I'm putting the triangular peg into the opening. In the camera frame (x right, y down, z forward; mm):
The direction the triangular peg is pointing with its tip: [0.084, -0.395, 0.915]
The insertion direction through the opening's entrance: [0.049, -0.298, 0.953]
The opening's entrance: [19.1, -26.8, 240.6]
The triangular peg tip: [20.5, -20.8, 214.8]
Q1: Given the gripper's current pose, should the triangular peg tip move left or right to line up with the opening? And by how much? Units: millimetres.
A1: 2.7 mm left
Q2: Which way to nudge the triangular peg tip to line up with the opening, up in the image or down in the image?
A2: down
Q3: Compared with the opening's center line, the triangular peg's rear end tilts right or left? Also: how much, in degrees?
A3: 2.0 deg left
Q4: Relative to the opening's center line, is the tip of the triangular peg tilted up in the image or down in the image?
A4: up
